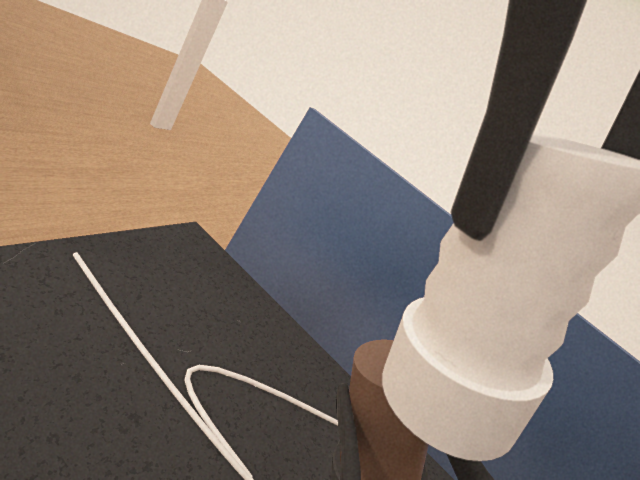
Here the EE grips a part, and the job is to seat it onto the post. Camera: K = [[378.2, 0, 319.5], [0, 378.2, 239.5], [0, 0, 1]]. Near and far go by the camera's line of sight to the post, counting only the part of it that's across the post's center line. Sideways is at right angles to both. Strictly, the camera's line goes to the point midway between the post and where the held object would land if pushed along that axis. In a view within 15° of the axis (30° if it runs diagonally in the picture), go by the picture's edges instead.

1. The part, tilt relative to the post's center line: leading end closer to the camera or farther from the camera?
Farther

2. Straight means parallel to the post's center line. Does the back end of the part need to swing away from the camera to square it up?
Yes

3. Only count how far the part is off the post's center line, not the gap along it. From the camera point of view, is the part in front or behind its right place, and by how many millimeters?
In front, 12.9 mm

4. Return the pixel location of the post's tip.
(398,363)

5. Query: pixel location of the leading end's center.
(446,396)

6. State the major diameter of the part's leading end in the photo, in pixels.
150 px

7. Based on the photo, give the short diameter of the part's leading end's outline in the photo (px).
89 px

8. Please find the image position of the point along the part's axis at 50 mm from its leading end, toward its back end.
(549,185)

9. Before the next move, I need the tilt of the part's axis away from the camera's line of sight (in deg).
49°

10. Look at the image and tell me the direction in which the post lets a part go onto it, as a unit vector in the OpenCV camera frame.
[-0.10, 0.95, 0.29]

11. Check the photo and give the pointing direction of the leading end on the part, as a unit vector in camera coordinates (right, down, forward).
[-0.19, 0.88, 0.44]

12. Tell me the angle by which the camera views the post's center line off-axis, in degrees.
57°

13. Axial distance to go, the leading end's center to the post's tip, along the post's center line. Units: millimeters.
3.7 mm

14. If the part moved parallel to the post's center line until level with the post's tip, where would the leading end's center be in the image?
(443,410)
